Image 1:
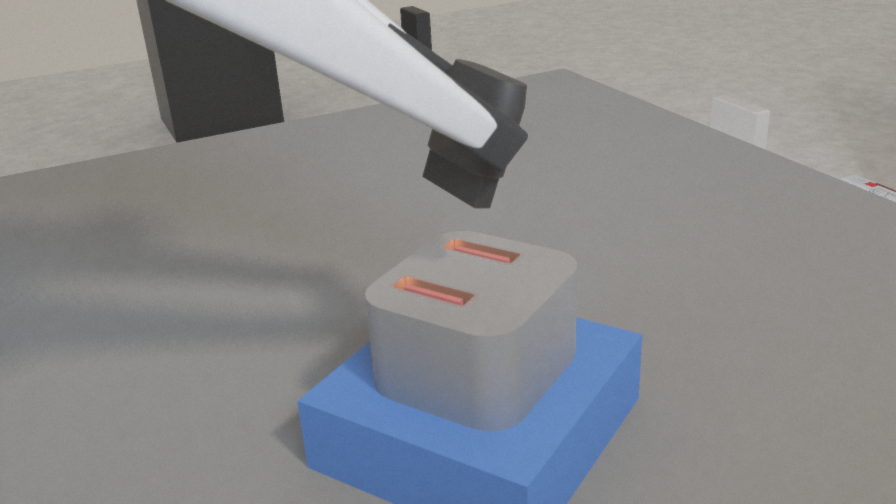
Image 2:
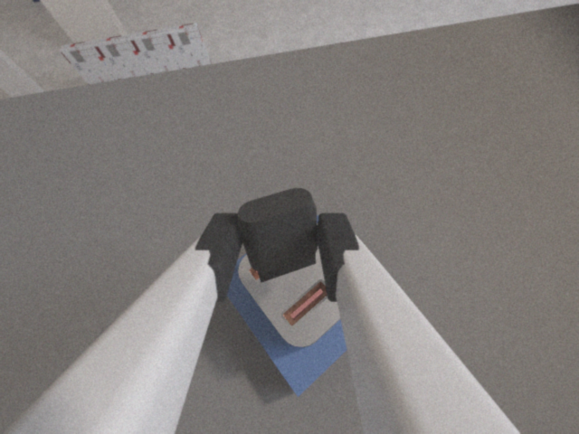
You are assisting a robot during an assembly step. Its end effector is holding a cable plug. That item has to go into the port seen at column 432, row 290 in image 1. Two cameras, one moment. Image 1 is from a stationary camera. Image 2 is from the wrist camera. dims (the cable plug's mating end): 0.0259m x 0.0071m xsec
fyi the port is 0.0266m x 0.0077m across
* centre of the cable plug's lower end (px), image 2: x=286, y=267
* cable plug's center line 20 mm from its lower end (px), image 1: x=473, y=131
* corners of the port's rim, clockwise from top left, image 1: x=391, y=286, x=404, y=276, x=475, y=294, x=462, y=306

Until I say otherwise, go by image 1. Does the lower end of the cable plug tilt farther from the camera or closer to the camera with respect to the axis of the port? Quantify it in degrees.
7 degrees closer

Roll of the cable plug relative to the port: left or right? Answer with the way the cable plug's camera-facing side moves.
left
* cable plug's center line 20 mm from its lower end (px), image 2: x=281, y=238
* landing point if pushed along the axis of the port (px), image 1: x=459, y=272

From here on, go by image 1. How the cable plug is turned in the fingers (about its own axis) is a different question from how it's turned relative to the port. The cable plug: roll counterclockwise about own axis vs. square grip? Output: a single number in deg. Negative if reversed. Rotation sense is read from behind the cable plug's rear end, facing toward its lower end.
19

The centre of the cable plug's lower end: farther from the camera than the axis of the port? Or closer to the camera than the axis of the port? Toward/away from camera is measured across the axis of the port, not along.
farther

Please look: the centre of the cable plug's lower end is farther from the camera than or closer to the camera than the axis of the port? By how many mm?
10.9 mm farther
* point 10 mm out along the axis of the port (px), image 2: x=306, y=300
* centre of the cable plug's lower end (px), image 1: x=455, y=192

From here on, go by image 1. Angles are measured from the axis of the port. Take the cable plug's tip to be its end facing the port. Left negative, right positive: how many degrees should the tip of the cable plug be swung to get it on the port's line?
19°

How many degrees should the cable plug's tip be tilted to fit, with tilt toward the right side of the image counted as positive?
19°
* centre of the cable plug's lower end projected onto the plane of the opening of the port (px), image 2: x=291, y=280
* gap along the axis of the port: 28.3 mm
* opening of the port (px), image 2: x=306, y=303

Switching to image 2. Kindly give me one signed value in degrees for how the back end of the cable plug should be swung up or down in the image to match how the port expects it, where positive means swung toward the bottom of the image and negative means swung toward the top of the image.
+20°

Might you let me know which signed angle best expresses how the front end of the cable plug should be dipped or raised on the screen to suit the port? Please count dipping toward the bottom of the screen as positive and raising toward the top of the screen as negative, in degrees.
-20°
